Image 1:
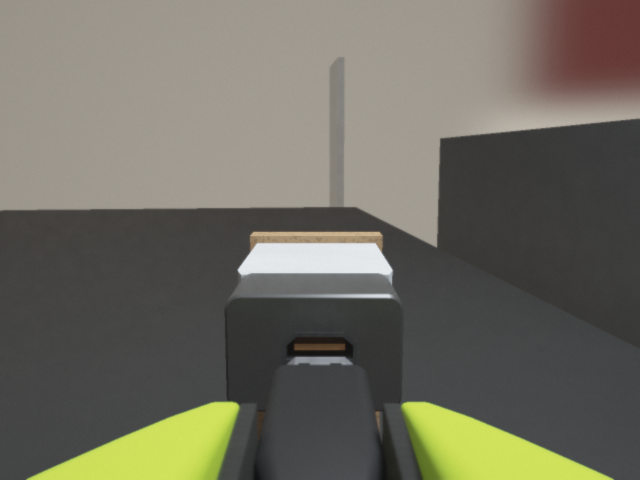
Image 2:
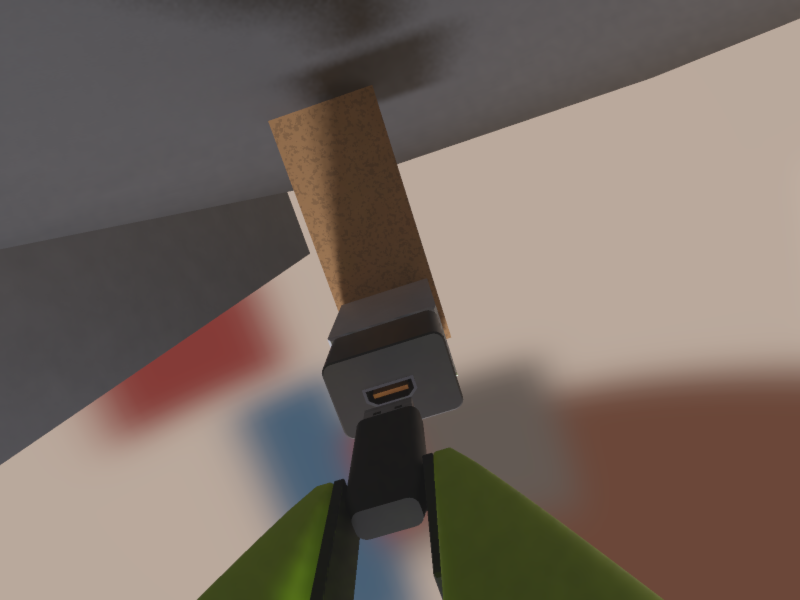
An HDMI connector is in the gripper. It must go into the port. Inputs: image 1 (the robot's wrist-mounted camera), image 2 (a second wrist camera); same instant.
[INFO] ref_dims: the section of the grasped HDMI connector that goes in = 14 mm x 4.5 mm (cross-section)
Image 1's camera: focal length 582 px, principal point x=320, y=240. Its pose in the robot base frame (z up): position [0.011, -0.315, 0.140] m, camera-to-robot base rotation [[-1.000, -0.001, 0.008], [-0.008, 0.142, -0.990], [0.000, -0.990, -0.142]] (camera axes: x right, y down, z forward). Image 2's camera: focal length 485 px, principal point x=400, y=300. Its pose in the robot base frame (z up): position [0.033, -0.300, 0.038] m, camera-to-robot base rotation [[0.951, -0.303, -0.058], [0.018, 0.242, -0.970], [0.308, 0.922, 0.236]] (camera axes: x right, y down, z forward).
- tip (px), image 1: x=320, y=367
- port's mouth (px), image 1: x=319, y=348
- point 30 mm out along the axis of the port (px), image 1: x=319, y=405
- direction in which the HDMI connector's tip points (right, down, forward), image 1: [0.00, -0.15, 0.99]
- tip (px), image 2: x=390, y=410
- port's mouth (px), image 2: x=390, y=392
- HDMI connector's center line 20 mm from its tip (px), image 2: x=389, y=447
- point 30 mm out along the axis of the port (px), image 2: x=389, y=444
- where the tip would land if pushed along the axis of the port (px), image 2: x=390, y=392
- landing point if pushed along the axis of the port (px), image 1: x=320, y=348
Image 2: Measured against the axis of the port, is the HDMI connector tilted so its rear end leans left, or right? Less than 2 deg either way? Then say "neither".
neither
